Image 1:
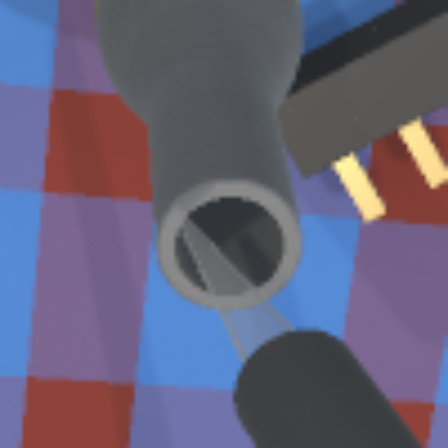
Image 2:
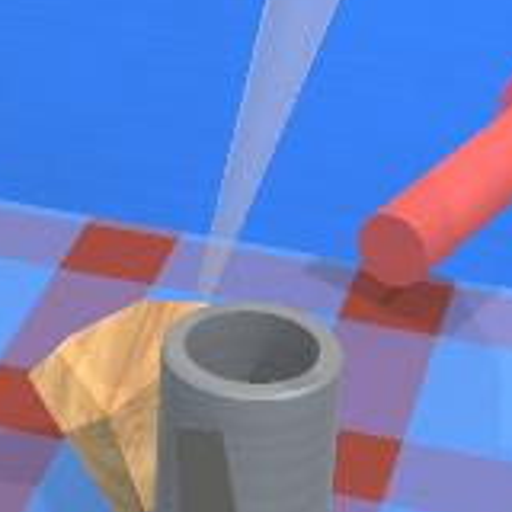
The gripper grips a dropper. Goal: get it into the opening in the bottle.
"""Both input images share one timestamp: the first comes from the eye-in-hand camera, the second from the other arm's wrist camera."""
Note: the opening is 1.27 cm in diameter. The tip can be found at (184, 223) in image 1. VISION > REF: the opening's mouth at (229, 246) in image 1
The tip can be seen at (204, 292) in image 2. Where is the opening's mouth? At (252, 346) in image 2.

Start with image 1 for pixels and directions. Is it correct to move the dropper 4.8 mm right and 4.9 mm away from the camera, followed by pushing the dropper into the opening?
Not yet. Swing the dropper's back end 13° left, pivoting on its tip. Then make that move, and guide it straight in.
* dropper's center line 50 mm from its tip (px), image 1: (325, 430)
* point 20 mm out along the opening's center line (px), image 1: (240, 325)
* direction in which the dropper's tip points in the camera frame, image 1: [-0.40, -0.41, 0.82]
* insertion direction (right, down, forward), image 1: [-0.18, -0.43, 0.88]
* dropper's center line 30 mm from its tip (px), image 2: (296, 15)
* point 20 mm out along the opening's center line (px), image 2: (264, 155)
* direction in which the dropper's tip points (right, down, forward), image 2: [-0.25, 0.85, 0.46]
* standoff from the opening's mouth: 2.6 mm
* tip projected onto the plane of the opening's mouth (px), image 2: (203, 315)
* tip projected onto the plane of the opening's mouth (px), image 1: (183, 213)
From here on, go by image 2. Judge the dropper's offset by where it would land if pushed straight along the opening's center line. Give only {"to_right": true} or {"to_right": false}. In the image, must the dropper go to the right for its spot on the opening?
{"to_right": true}
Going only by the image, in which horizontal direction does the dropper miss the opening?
Leftward
